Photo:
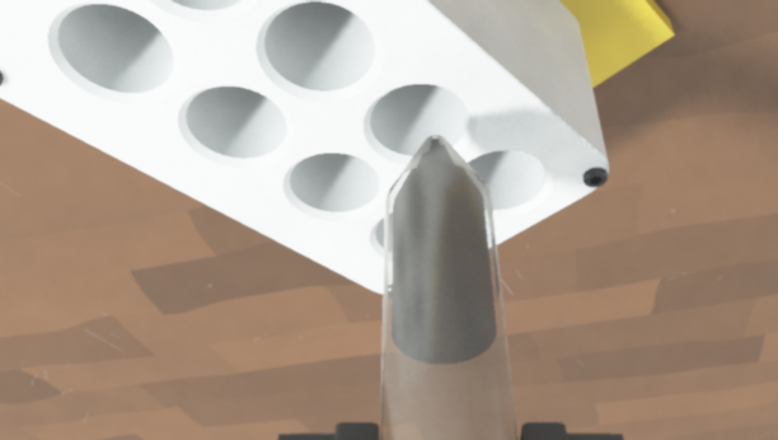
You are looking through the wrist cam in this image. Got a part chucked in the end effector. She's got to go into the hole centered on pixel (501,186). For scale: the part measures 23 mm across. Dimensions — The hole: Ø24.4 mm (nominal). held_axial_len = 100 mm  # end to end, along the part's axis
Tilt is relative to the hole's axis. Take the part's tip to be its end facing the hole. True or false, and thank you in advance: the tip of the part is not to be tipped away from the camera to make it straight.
True
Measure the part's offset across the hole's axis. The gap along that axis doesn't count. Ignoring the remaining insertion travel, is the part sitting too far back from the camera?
No.
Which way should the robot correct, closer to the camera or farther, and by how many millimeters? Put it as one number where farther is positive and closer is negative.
+28.8 mm
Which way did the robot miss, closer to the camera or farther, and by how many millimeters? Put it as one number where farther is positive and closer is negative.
-28.8 mm
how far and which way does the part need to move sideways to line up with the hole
15.3 mm right
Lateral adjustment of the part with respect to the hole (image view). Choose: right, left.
Right
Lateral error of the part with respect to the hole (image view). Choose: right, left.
Left
